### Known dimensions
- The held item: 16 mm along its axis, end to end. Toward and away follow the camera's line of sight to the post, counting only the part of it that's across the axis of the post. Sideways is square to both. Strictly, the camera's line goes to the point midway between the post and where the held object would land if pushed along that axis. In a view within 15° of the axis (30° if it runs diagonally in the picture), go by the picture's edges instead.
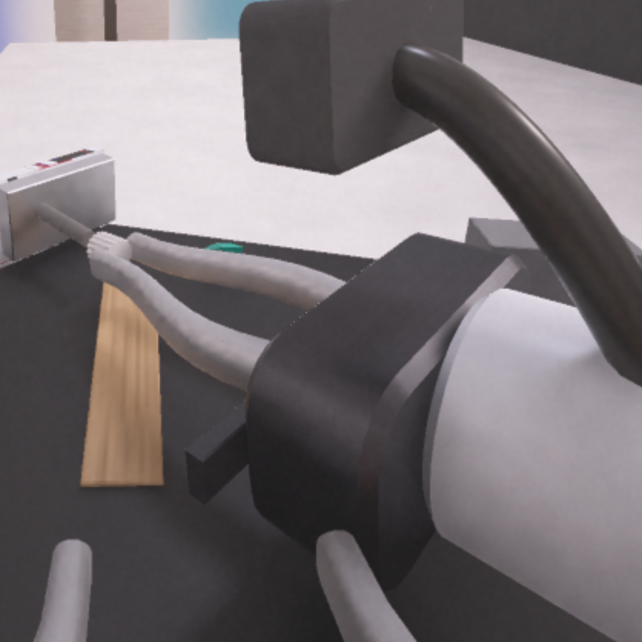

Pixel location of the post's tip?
(89, 239)
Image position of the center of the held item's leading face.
(99, 247)
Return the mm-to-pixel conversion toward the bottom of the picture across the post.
2.1
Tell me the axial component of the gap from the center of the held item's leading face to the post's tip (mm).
7.8 mm
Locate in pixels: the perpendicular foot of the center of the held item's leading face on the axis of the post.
(99, 245)
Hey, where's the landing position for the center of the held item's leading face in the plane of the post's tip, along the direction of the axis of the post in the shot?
(89, 241)
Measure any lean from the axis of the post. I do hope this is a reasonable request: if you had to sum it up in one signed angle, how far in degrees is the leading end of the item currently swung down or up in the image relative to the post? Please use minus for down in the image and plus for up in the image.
-6°
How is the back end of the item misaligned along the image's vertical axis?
Tilted up
